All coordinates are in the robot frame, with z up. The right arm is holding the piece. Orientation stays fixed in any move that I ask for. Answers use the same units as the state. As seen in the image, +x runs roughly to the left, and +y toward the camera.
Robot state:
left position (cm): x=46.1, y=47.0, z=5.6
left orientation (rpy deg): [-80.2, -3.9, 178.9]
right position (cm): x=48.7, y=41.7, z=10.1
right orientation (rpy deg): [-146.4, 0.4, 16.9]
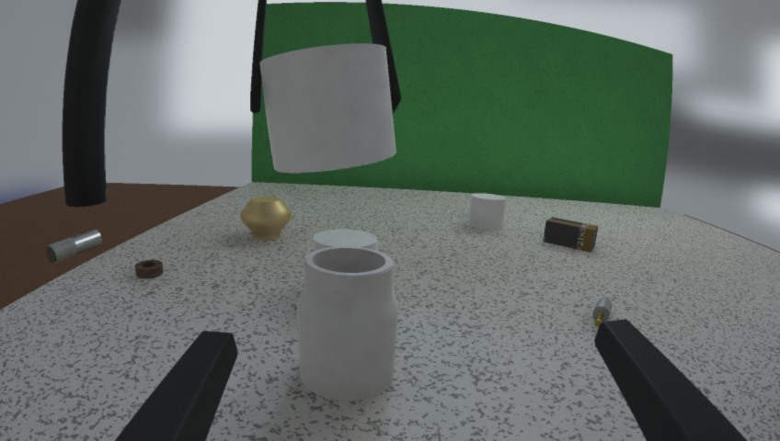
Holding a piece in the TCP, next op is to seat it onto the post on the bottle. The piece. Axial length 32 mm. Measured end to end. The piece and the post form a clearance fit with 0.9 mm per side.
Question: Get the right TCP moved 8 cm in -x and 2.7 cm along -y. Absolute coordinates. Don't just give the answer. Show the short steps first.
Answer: Now at x=48.7, y=41.7, z=10.1
Move by x=-8.0, y=-2.7, z=0.0
x: 48.7 - 8.0 = 40.7
y: 41.7 - 2.7 = 39.0
z: 10.1 + 0.0 = 10.1
Answer: x=40.7, y=39.0, z=10.1
